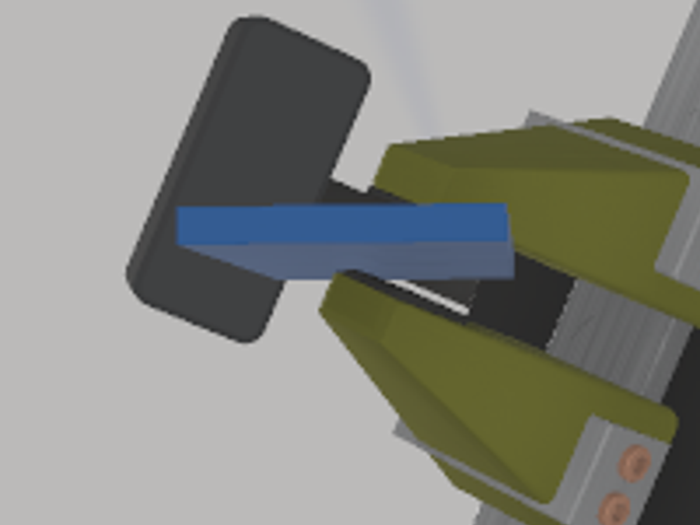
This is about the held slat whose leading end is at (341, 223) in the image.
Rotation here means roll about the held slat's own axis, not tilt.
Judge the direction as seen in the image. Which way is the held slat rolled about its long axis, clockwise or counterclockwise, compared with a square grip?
counterclockwise
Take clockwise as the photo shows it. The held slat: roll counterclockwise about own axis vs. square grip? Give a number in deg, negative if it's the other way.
24
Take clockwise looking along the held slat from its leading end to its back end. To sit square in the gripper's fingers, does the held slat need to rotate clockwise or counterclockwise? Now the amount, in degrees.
clockwise, 24°
